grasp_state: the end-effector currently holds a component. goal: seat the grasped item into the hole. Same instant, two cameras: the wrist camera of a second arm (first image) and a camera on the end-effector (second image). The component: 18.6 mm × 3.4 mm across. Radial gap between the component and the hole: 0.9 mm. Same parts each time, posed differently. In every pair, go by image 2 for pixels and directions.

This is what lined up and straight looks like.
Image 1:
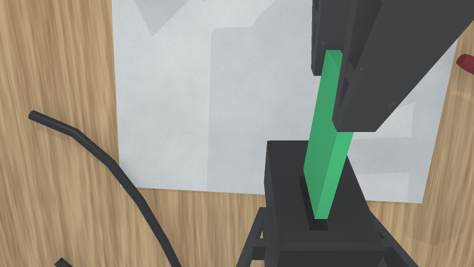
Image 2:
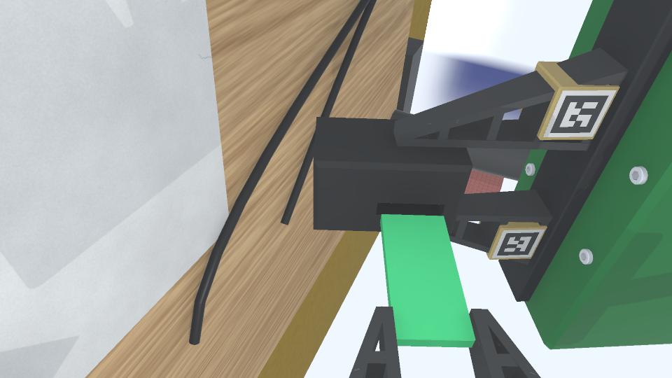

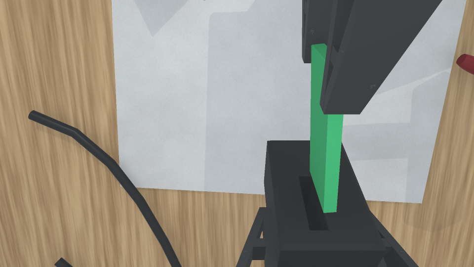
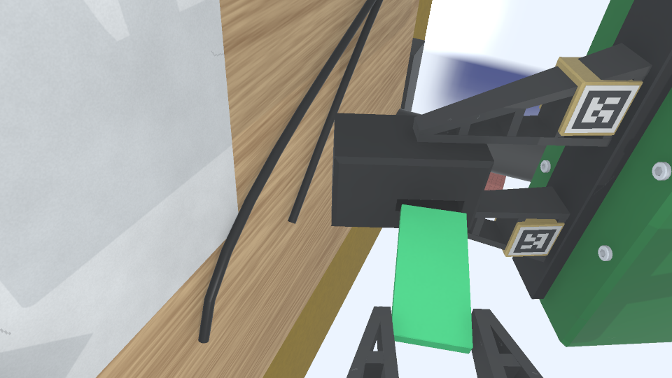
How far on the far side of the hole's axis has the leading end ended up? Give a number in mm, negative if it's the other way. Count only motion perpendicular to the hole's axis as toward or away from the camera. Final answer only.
-2.1
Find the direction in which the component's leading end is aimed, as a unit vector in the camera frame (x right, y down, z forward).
[0.16, -0.72, 0.67]
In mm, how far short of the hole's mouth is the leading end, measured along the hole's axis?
4.5 mm

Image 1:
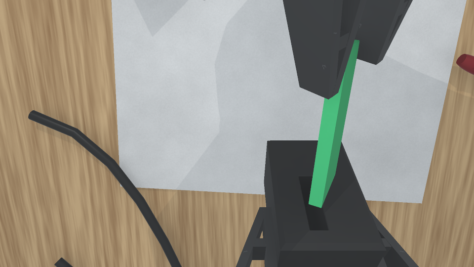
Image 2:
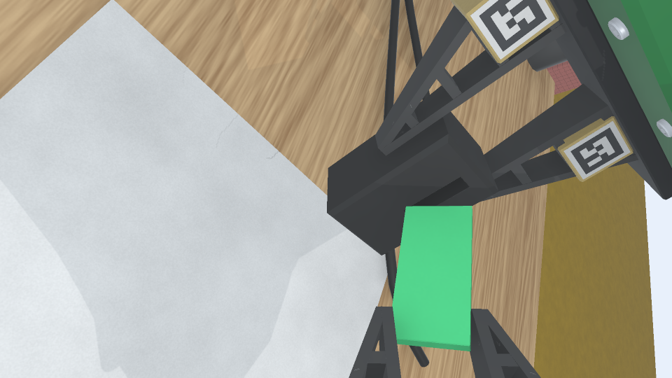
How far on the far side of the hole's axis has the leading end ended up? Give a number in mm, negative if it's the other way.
-2.1
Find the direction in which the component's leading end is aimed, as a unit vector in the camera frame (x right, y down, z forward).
[0.21, -0.75, 0.63]
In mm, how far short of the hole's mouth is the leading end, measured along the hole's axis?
6.4 mm

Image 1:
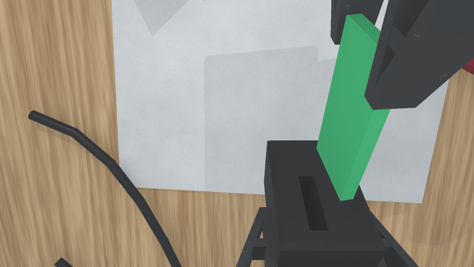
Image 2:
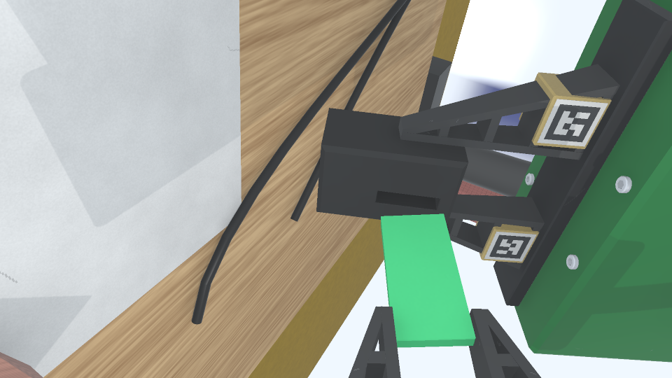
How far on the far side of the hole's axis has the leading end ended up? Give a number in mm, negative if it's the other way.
-3.7
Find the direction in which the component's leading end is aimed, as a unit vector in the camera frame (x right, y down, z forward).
[0.00, -0.66, 0.75]
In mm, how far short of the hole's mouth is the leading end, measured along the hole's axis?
12.4 mm

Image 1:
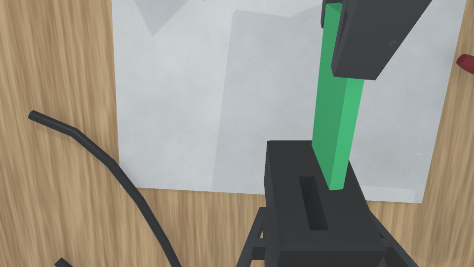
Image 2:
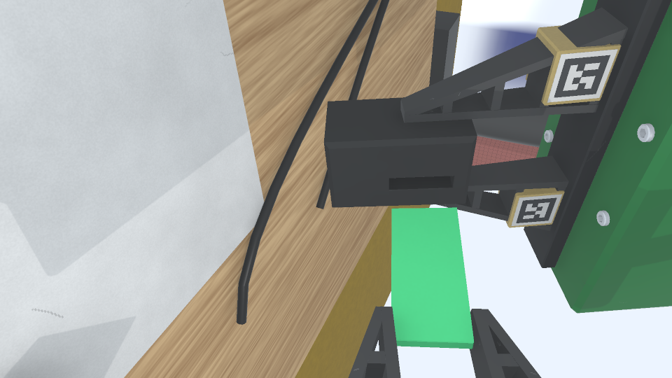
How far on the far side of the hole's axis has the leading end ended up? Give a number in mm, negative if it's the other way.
-1.8
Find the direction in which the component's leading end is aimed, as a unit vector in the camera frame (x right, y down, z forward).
[0.09, -0.73, 0.68]
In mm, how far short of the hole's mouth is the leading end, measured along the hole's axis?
14.0 mm

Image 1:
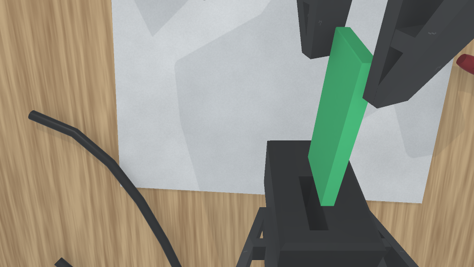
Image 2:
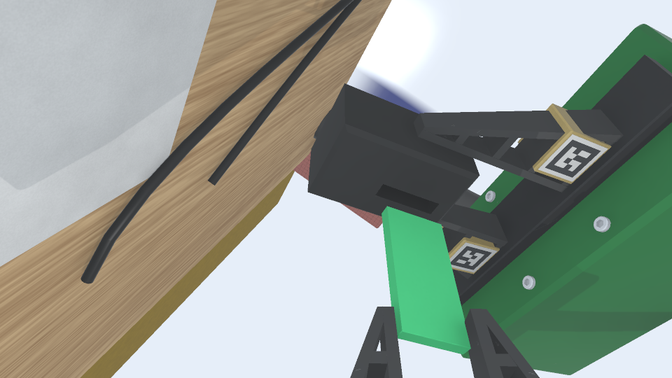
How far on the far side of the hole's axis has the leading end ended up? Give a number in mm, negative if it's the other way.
-0.7
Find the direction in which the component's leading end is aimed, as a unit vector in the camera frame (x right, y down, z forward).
[0.00, -0.66, 0.75]
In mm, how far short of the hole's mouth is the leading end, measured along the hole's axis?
8.9 mm
